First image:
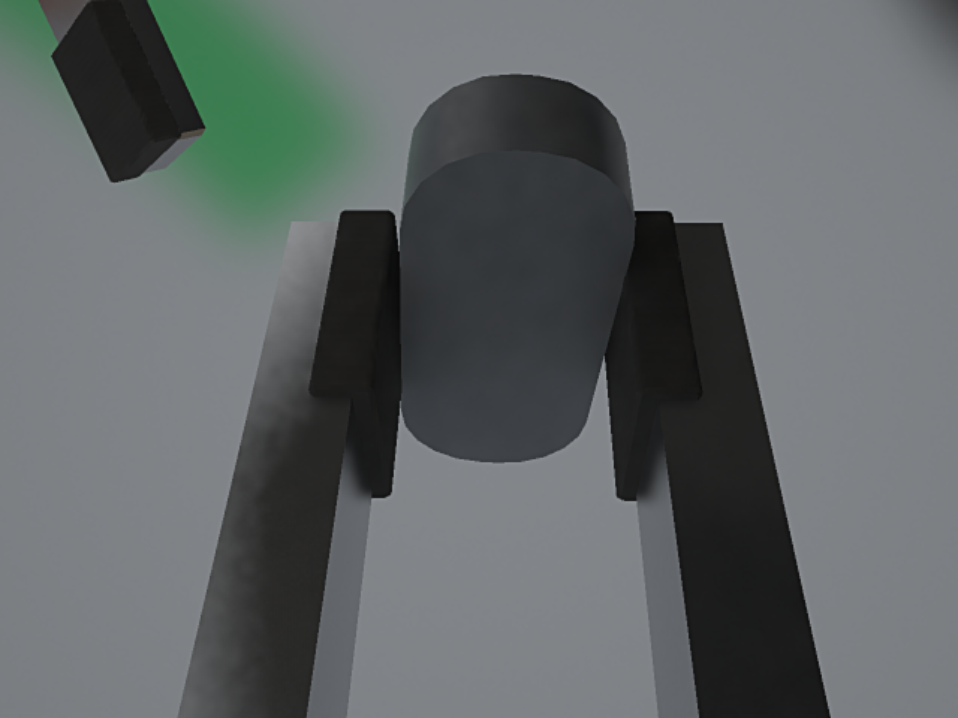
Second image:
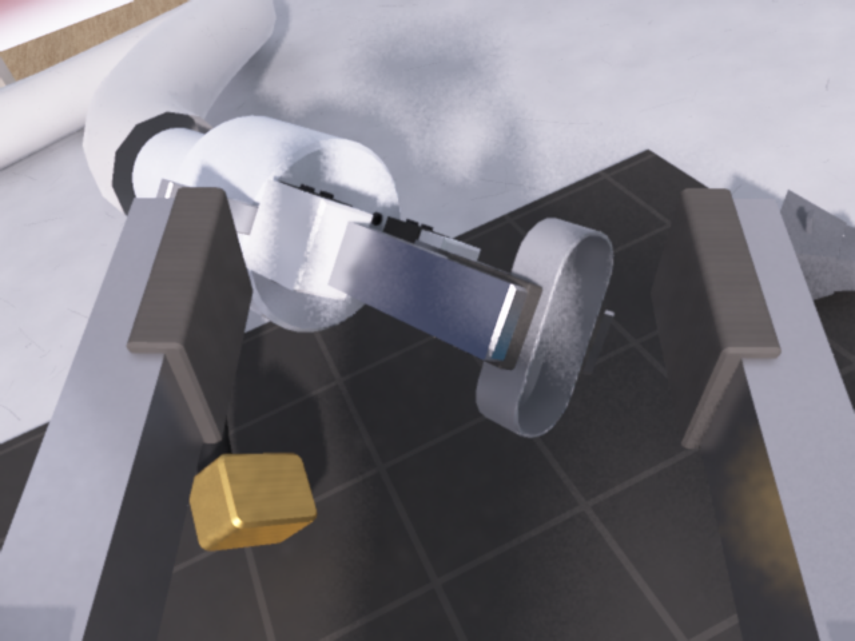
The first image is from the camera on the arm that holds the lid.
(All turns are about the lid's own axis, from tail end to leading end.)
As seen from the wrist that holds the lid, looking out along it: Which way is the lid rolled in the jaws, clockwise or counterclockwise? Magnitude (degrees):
Clockwise, 5°
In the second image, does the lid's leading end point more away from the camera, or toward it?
Toward
